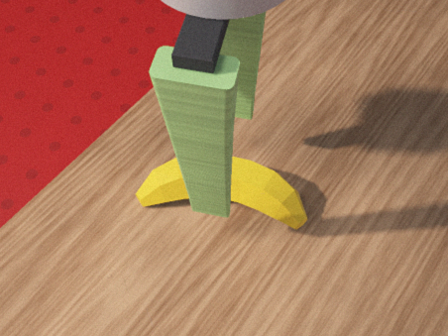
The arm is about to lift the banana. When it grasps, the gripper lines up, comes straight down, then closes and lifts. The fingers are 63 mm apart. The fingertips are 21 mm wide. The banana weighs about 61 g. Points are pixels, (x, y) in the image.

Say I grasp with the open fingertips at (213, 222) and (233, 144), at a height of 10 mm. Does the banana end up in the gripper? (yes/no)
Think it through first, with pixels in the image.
Way in: clear.
The fingers overlap it by 18 mm from their tips.
Width at the pads: 34 mm
Once gripped, the pads press on it head-on.
Weight: about 61 g
Center of mass: (223, 183), 5 mm horizontally from the middle of where it's gripped
The pads can hold that.
Answer: yes
